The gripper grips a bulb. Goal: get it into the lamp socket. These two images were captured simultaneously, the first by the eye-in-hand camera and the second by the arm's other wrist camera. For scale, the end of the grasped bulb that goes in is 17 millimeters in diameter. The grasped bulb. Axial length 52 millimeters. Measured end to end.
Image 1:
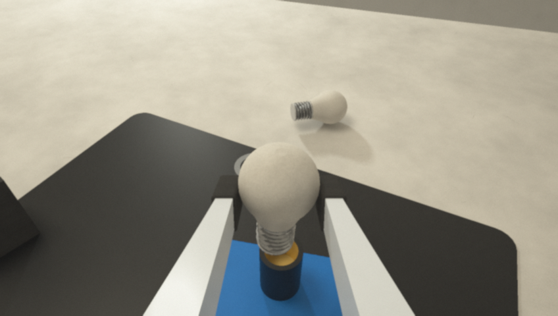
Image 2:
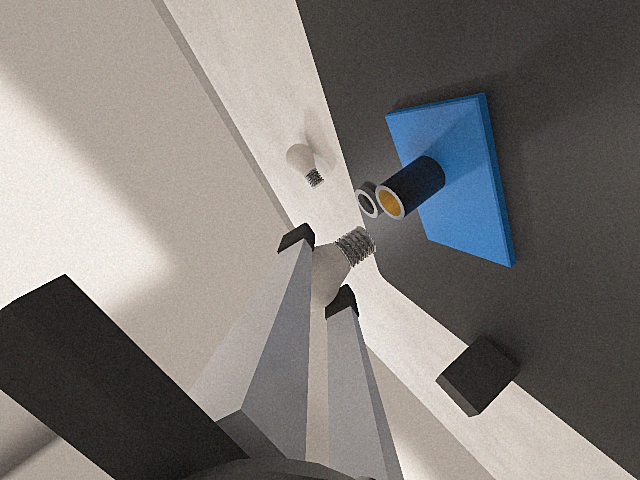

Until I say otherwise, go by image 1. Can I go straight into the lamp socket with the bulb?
No. Shift the bulb 3.2 mm right and 13.7 mm to the far side. Then slide it straight in.
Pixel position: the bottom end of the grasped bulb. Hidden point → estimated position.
(275, 240)
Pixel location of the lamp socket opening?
(281, 250)
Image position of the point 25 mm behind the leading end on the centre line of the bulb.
(277, 202)
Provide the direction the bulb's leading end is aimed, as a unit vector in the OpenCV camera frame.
[-0.05, 0.75, 0.66]
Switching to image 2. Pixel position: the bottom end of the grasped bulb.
(366, 238)
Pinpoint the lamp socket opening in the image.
(389, 203)
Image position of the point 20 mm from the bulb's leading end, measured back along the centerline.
(335, 260)
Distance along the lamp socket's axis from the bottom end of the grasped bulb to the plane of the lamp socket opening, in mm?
28.5 mm
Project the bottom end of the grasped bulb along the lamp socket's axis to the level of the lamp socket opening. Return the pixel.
(406, 208)
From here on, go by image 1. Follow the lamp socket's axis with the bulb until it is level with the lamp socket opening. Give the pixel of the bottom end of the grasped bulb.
(274, 273)
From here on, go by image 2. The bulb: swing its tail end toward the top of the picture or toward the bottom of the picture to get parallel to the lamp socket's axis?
down
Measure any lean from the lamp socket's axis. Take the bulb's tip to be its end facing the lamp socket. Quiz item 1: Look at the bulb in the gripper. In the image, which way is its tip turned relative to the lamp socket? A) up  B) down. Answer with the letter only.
B
